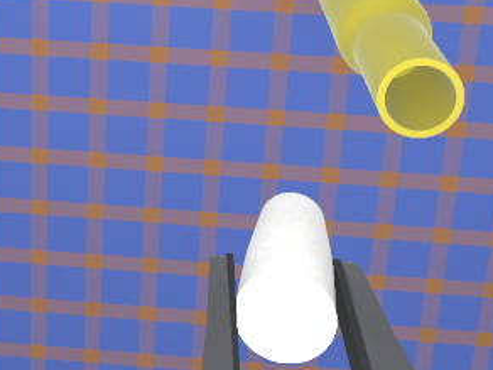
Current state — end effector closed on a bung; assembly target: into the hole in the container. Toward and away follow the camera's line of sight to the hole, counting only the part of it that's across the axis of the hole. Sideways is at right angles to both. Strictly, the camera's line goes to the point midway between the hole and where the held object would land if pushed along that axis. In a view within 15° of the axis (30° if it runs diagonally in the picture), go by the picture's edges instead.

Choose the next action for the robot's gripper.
Tilt the bung's tail end 6° right and 6° farther from the camera, pivoting on its leading end. Move the bung 2.41 cm right. Then guide it straight in.
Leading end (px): (292, 222)
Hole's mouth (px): (420, 98)
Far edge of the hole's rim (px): (430, 129)
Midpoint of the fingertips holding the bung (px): (282, 271)
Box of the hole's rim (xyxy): [384, 65, 456, 130]
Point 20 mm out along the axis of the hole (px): (453, 155)
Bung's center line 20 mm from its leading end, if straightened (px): (307, 314)
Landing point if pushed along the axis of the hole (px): (278, 140)
